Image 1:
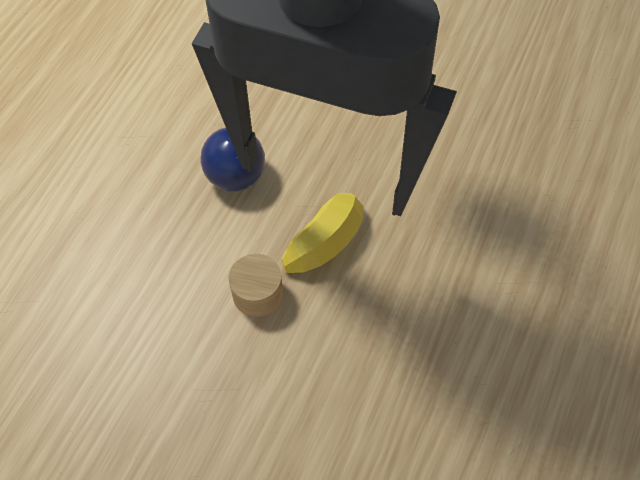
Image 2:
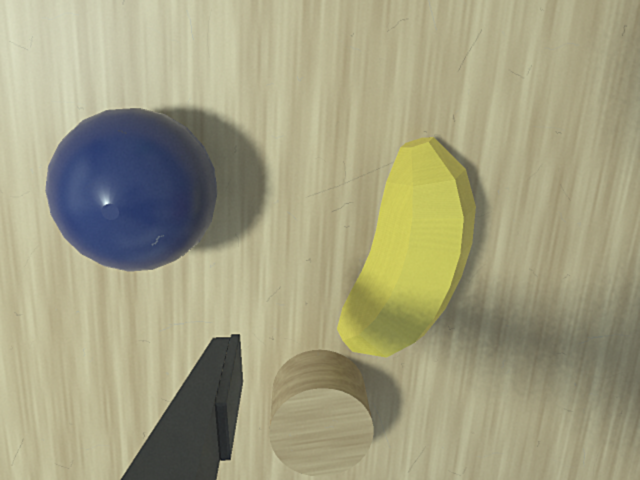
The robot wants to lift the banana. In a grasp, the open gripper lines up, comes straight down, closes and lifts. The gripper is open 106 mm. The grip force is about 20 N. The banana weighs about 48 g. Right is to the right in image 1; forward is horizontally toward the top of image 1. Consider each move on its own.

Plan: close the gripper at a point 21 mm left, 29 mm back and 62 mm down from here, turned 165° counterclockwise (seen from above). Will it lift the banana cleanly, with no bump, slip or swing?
No

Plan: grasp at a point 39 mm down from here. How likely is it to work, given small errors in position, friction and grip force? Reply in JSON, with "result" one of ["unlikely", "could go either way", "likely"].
{"result": "unlikely"}

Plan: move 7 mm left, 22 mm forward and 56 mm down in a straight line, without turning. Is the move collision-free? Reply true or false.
false
